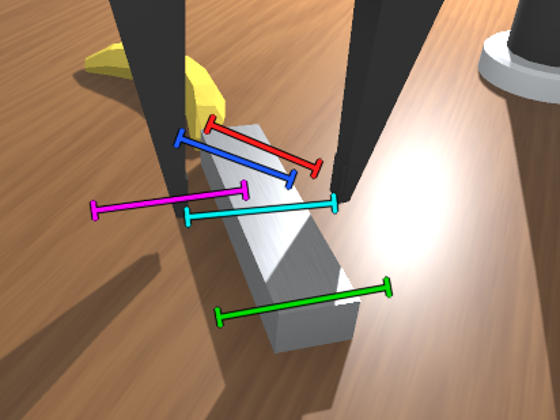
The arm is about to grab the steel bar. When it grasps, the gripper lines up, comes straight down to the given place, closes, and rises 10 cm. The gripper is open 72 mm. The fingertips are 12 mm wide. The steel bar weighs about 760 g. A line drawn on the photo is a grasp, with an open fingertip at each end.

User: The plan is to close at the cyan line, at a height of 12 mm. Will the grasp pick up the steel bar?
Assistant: Yes.
